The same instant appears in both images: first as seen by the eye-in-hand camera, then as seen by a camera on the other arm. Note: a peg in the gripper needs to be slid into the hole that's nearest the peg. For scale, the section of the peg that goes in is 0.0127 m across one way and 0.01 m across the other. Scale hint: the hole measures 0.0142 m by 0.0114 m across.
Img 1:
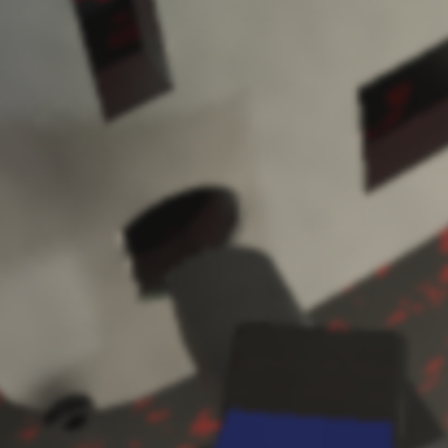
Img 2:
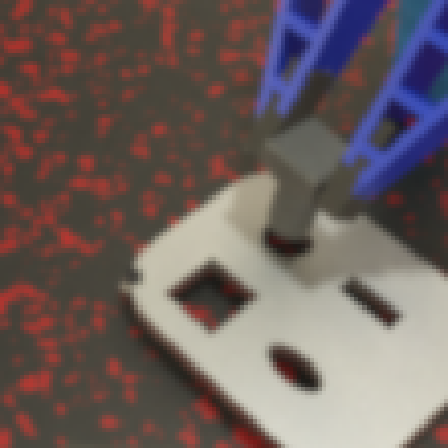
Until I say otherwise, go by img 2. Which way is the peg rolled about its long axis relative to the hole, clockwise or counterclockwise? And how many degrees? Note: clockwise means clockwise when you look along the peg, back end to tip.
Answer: 2° clockwise
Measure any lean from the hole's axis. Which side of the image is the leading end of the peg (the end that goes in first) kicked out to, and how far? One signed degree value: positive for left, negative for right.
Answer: 8°
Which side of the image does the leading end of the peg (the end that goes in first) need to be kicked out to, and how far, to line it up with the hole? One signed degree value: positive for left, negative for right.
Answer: -8°
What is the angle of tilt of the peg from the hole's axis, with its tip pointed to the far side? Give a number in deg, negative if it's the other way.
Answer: -3
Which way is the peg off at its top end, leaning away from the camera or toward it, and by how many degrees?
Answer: Away from the camera, 3°
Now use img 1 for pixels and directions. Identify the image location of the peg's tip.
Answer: [209, 291]
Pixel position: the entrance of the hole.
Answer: [175, 245]
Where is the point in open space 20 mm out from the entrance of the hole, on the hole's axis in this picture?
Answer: [293, 409]
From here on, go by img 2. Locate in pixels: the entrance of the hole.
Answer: [288, 236]
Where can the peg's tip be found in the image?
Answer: [288, 222]
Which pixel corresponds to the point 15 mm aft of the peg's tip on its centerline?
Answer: [302, 184]
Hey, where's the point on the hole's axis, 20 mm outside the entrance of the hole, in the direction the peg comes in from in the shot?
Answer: [295, 187]
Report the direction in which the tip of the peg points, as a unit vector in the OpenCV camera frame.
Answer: [-0.15, 0.71, 0.69]
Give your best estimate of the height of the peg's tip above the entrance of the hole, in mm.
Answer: 5.7
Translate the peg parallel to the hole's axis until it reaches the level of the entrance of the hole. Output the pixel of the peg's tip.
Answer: [287, 236]
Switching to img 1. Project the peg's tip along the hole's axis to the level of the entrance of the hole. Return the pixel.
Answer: [177, 246]
